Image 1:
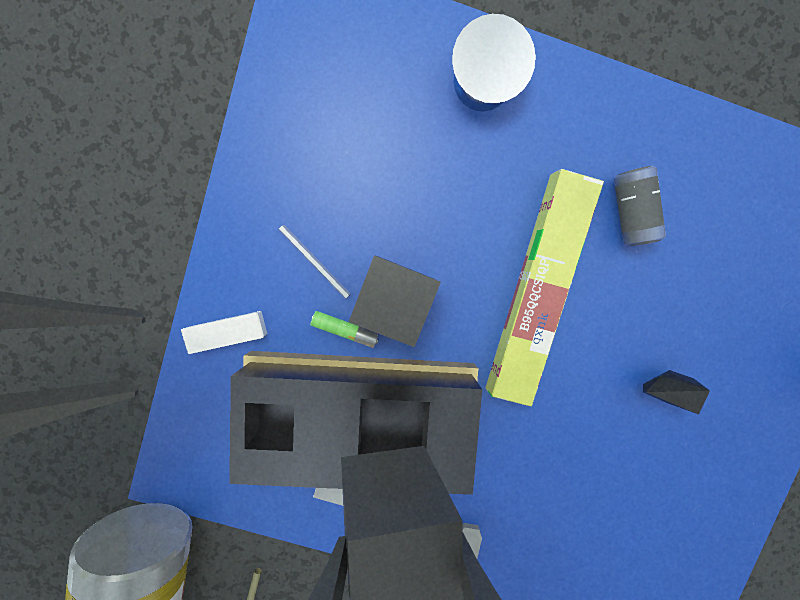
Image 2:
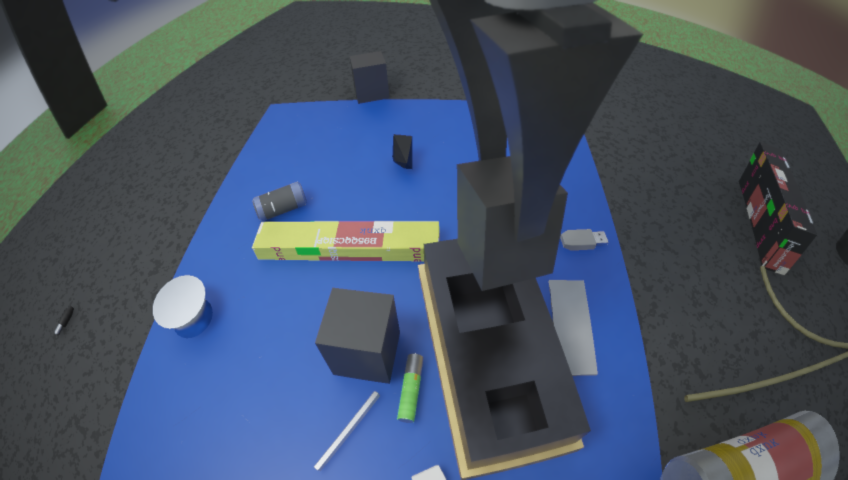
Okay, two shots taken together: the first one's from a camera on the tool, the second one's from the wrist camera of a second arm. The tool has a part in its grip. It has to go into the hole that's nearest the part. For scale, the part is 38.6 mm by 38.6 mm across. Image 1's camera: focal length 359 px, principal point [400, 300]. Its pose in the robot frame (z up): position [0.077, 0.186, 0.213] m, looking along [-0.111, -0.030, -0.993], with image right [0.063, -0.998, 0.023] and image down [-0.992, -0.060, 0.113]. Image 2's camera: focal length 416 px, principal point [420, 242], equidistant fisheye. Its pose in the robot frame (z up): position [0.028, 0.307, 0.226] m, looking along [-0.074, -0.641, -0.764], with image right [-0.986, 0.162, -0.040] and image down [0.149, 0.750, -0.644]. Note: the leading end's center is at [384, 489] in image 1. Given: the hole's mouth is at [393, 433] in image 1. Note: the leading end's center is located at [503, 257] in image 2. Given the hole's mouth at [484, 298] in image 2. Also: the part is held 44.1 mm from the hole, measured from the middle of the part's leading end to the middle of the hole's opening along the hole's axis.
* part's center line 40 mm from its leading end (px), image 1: [403, 562]
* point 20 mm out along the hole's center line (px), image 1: [393, 451]
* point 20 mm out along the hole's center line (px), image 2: [487, 279]
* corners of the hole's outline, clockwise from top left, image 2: [445, 277], [506, 267], [525, 320], [459, 333]
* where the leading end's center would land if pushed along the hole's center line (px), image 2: [495, 302]
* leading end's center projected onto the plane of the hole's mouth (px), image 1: [386, 442]
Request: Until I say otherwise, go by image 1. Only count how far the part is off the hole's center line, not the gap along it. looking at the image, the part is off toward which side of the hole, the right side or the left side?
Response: the left side
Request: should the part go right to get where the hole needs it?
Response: yes
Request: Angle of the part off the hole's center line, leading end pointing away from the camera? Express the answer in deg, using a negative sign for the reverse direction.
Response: -1
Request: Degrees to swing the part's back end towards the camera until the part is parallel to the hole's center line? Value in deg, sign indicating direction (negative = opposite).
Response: 1
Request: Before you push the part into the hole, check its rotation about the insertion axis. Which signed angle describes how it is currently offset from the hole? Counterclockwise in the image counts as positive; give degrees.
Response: +5°
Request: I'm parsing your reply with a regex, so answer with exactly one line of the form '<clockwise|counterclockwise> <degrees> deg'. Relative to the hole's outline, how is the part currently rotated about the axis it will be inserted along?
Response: counterclockwise 5 deg
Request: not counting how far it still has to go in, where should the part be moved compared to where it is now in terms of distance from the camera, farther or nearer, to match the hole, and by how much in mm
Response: nearer, 5.3 mm
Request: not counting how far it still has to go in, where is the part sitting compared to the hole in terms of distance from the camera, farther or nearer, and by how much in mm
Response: farther, 5.3 mm
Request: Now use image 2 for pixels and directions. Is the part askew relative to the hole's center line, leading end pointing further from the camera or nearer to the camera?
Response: nearer
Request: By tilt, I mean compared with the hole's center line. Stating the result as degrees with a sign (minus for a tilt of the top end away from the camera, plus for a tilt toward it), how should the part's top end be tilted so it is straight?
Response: +10°
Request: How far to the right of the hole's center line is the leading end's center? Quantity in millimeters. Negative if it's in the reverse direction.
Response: 6.6
